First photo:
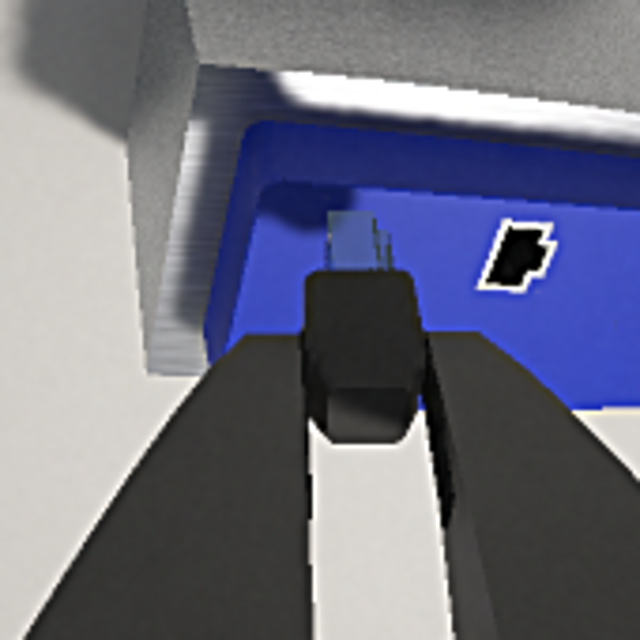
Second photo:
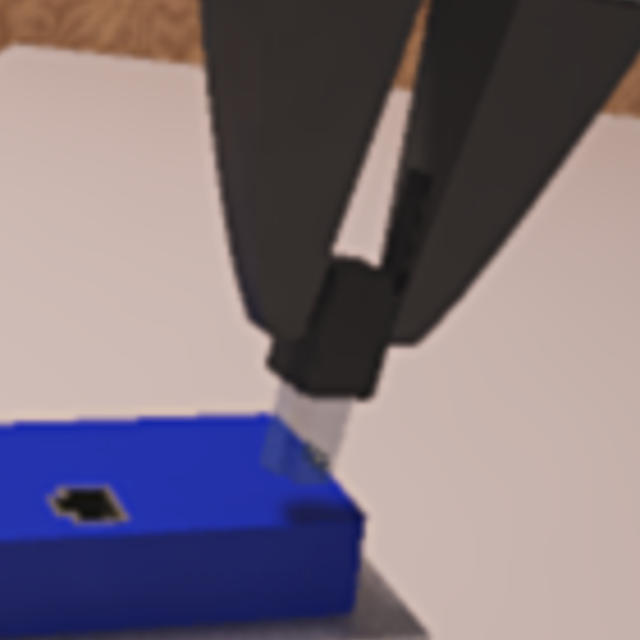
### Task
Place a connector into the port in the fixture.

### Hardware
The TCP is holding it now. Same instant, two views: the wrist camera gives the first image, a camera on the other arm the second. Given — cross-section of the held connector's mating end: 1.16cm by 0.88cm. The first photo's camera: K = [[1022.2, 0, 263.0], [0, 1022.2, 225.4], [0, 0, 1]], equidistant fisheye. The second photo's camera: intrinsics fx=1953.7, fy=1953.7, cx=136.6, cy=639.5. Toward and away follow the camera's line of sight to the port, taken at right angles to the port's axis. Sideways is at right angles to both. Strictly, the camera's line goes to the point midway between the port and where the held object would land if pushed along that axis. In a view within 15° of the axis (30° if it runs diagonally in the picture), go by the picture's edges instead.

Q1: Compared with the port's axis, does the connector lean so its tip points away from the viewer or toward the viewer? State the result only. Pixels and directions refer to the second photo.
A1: toward

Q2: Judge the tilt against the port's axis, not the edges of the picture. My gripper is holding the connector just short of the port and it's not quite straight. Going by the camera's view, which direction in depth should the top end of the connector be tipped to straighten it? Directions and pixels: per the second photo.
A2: Toward the camera

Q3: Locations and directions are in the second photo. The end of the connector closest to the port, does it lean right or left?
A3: It leans left.

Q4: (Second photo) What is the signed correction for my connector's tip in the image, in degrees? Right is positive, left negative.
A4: 8.4°

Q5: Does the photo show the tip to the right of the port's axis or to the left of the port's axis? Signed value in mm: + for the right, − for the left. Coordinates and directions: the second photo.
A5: 32

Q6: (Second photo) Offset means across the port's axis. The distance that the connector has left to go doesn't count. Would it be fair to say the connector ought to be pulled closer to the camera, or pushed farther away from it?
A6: pulled

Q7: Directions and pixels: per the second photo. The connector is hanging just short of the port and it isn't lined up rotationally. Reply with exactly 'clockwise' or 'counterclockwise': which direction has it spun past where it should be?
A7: counterclockwise

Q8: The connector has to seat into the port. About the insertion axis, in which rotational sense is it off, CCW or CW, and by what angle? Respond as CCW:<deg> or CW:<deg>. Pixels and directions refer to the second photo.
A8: CCW:10.8

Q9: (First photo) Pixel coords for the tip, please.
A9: (349, 243)

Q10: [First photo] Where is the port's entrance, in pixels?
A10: (514, 256)

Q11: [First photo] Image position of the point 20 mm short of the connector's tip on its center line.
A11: (359, 334)

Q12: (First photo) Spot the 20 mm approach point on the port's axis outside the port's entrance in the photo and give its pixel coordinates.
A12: (558, 338)

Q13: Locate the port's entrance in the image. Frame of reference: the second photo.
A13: (92, 504)

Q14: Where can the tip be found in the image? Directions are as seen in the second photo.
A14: (295, 470)

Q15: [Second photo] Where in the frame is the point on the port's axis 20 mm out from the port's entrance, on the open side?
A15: (99, 389)

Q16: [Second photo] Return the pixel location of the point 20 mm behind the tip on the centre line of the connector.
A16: (326, 354)

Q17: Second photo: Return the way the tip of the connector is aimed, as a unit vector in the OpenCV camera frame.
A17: [-0.22, 0.88, 0.42]

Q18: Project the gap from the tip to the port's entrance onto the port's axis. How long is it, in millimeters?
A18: 7 mm

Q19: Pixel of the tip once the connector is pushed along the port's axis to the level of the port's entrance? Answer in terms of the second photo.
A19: (290, 510)

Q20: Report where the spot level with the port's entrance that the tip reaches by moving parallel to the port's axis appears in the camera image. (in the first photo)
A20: (338, 214)

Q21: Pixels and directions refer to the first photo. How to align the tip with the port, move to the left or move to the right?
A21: right

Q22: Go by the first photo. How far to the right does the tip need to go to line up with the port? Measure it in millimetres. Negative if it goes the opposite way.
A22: 22

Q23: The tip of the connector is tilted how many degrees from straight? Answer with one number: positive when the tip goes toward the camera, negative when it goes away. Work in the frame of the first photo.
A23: -5.2°

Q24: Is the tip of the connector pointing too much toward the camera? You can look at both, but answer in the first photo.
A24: No

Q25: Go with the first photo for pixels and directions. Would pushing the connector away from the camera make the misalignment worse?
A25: No

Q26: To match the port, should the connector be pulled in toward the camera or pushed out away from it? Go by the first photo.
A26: Pushed out
